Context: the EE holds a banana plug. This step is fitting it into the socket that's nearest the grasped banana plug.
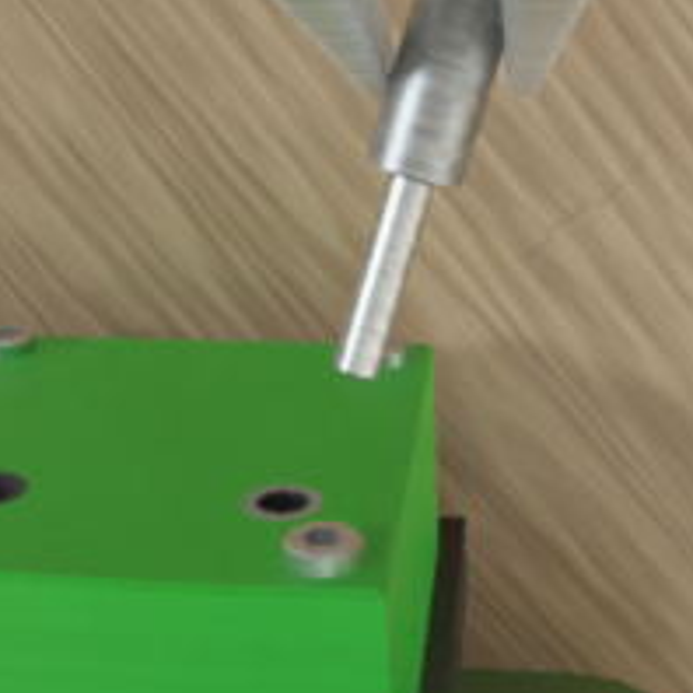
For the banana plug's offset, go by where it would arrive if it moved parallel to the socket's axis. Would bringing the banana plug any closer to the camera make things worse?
Yes

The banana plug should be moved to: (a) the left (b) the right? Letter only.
a

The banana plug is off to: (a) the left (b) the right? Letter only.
b

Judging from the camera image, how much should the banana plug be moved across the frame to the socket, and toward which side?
6.7 mm toward the left

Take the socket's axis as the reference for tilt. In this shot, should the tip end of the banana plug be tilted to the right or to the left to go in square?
It should be tilted to the right.

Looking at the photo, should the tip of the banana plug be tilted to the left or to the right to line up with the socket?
To the right.

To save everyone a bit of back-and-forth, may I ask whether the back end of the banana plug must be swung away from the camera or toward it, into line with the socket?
Toward
